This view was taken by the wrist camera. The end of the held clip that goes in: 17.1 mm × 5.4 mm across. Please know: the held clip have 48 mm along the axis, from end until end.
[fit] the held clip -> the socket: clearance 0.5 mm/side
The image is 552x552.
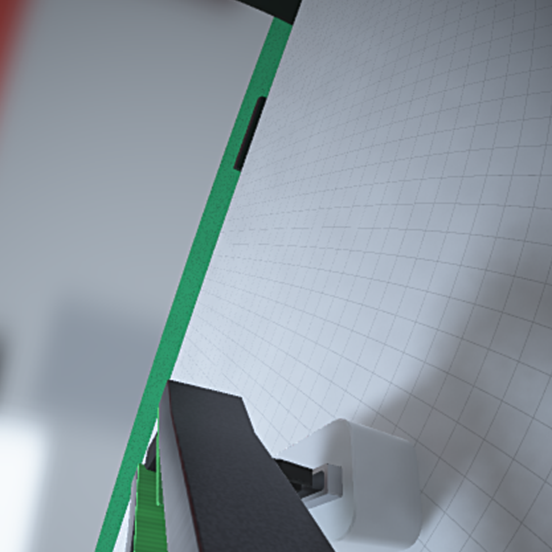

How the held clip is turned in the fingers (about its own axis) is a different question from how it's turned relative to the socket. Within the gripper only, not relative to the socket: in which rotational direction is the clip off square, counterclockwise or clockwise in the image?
Clockwise
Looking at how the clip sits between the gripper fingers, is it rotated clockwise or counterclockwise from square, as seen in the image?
Clockwise
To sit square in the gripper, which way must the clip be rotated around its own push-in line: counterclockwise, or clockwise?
It must be rotated counterclockwise, by 24 degrees.
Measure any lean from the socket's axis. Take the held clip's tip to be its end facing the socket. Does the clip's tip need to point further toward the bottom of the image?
No
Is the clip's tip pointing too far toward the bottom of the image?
Yes
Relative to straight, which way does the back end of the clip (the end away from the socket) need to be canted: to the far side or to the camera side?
Camera side
